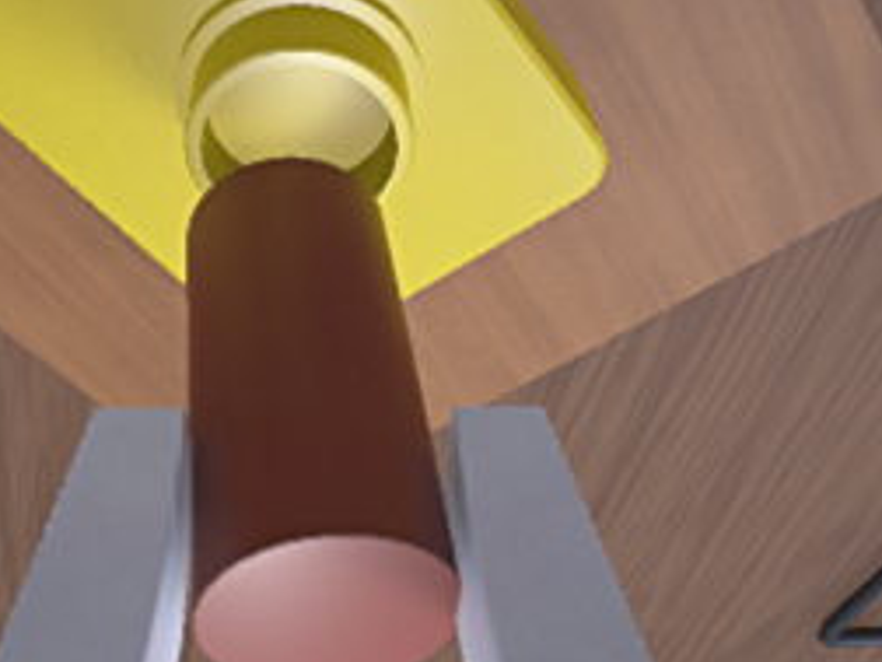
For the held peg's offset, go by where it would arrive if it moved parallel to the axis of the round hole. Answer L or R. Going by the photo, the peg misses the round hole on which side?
L
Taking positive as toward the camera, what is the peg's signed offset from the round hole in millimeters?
-3.1 mm
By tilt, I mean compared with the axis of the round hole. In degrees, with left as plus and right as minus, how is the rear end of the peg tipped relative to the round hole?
-5°
